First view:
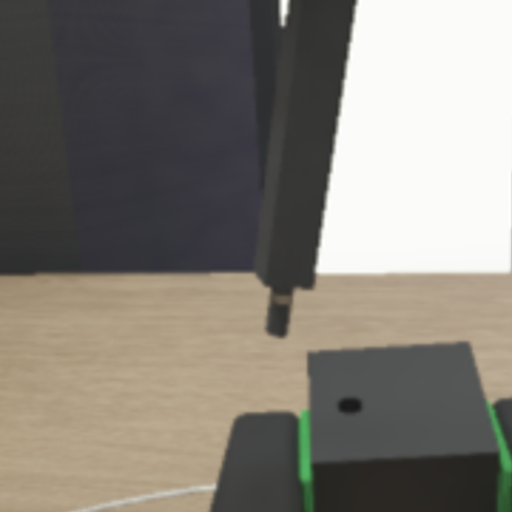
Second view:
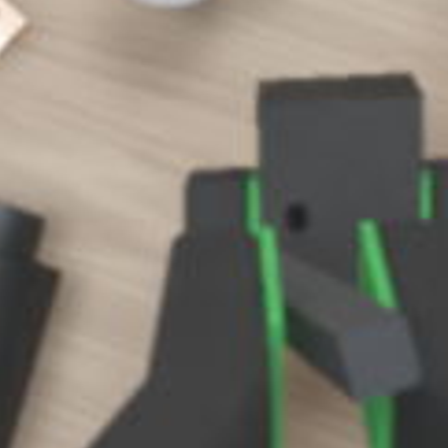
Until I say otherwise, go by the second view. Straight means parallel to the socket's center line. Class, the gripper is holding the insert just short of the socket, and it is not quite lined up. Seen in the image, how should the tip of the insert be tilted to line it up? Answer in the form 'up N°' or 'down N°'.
up 9°
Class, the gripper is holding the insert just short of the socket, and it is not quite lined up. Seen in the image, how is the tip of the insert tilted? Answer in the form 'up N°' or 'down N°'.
down 9°
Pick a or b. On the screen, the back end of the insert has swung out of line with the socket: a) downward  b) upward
b
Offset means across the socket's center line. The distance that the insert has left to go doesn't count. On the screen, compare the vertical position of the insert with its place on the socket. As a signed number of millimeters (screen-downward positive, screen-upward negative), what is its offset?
+3 mm
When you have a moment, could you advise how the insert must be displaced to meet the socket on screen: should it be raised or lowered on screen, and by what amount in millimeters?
Raised, 3 mm
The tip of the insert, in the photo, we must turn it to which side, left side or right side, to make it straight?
right
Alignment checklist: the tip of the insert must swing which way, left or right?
right
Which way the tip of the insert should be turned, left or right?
It should be turned to the right.
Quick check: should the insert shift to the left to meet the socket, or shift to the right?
It should shift to the right.
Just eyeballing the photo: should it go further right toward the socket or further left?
It should go further right.
